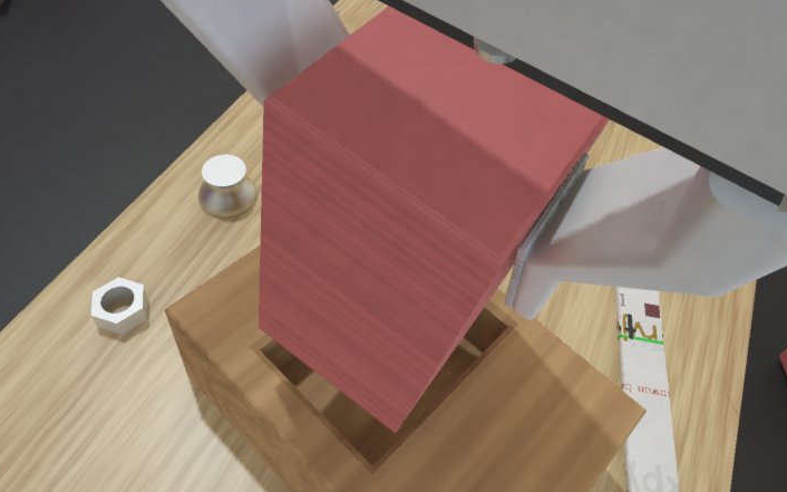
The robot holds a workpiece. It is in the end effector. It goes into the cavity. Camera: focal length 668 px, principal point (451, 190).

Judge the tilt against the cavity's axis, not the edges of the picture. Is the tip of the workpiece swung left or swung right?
It's swung left.
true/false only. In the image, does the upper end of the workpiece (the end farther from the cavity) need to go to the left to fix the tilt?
true
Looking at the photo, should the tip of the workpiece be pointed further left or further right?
It should be pointed further right.
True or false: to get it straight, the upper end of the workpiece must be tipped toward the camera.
False
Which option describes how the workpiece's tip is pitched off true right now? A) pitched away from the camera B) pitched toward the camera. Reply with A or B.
A
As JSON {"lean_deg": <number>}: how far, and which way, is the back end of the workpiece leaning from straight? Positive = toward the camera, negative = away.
{"lean_deg": 4.5}
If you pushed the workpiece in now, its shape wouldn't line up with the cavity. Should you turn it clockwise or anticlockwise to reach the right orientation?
Turn it clockwise.
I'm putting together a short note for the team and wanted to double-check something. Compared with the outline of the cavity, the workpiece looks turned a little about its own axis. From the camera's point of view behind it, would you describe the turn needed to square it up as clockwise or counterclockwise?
Clockwise
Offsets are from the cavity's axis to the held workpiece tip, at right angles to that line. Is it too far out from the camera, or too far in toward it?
Too far out from the camera, 1 mm.
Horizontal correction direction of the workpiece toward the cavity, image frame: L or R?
R
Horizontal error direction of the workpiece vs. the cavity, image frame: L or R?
L
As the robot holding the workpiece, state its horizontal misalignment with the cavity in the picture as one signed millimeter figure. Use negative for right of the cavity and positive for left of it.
+1 mm
